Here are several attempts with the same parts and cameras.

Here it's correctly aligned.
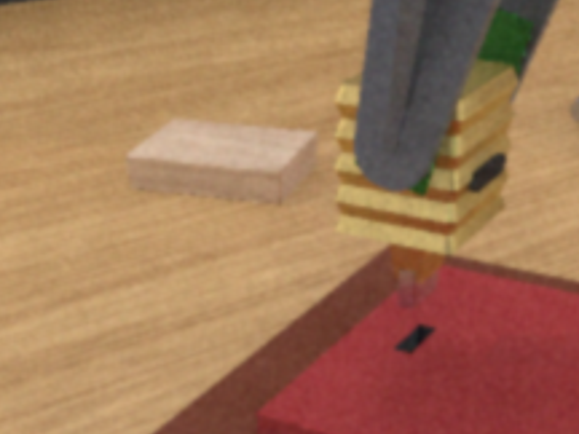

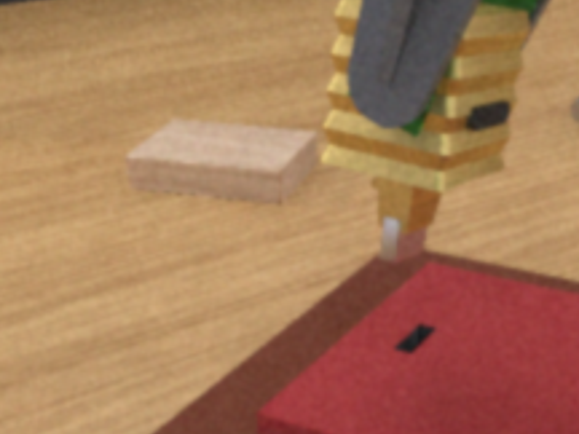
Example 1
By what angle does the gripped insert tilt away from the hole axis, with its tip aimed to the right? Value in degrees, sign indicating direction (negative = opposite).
-6

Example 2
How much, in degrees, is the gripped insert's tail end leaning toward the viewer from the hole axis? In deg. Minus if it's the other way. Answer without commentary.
-6

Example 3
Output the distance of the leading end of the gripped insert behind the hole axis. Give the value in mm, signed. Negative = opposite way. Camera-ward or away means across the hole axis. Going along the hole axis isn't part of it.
-11.9

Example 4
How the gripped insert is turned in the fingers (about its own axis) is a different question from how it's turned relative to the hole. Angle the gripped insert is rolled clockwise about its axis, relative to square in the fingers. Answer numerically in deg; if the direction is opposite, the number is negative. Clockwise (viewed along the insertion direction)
0

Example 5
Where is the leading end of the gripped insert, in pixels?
(401, 254)

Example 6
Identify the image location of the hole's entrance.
(415, 338)

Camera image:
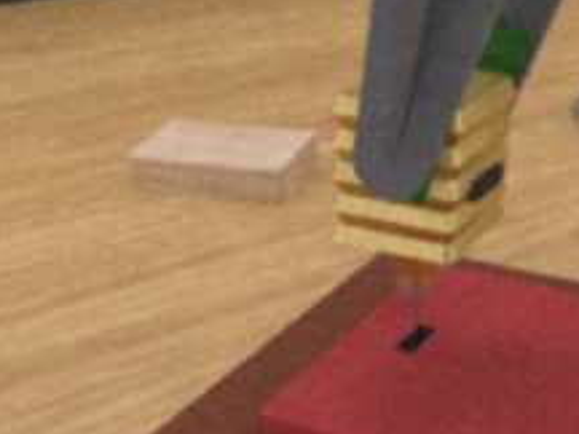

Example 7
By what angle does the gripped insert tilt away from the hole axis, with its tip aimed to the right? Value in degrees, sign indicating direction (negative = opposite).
0

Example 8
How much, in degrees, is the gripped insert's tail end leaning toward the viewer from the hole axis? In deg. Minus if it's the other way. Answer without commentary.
0

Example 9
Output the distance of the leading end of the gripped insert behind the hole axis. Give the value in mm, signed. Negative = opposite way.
-0.3

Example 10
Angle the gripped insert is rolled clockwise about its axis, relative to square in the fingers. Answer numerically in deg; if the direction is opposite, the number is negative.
0

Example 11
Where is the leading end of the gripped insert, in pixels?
(417, 305)

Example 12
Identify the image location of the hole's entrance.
(415, 338)

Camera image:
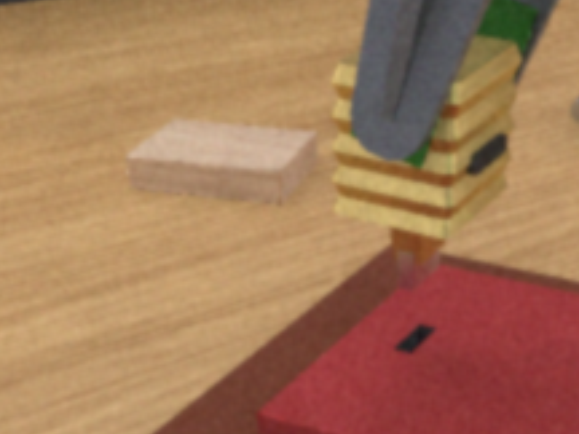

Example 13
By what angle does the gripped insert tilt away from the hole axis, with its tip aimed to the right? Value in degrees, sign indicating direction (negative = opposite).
0

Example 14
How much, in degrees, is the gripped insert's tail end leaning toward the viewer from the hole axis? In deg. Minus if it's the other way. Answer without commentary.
+3

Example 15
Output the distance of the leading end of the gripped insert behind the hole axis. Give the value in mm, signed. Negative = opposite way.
0.0

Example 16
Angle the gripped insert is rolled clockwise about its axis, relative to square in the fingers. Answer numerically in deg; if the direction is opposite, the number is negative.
+2

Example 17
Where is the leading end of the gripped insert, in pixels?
(418, 277)

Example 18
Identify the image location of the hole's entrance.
(415, 338)

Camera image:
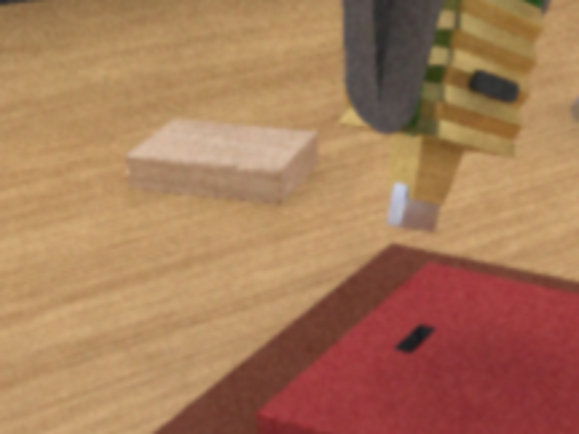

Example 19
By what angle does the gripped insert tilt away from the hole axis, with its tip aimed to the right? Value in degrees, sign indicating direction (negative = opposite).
-9

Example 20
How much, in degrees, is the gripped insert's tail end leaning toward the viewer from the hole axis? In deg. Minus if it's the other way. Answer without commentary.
-20

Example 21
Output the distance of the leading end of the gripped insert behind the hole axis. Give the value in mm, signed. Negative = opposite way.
+3.7

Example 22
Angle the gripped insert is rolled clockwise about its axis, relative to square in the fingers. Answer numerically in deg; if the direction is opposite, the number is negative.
-4

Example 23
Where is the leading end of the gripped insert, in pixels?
(411, 229)

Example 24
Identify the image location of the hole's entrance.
(415, 338)

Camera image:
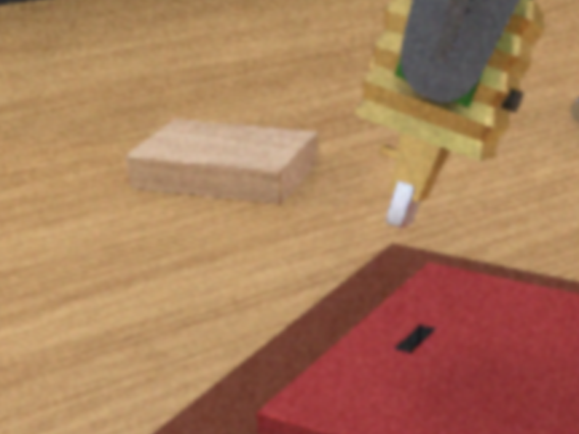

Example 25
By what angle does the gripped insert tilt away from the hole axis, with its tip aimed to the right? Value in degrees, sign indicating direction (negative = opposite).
-17

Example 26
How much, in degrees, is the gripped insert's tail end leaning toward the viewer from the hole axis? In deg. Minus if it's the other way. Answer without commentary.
-13

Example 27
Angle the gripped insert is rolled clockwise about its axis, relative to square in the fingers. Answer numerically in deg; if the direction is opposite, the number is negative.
+2

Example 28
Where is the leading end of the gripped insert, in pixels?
(398, 223)

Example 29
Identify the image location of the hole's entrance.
(415, 338)

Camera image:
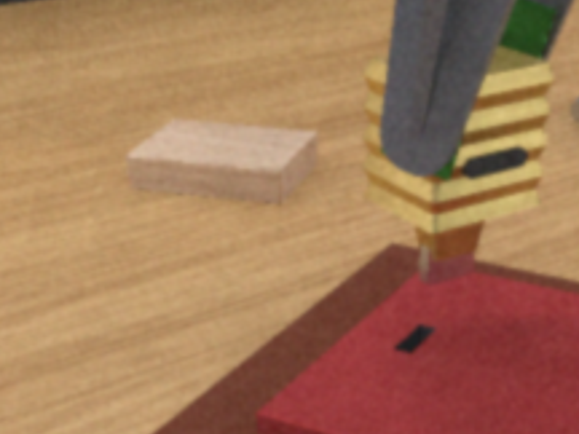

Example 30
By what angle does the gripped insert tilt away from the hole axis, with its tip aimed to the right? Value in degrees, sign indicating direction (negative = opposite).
+1

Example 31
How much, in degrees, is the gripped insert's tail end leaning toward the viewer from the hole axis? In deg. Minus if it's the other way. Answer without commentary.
0

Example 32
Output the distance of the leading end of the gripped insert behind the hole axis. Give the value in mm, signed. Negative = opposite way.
+14.3

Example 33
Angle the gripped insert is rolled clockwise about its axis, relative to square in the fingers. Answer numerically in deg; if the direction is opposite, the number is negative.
+29

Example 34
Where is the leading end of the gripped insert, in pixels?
(446, 276)

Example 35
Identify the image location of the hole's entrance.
(415, 338)
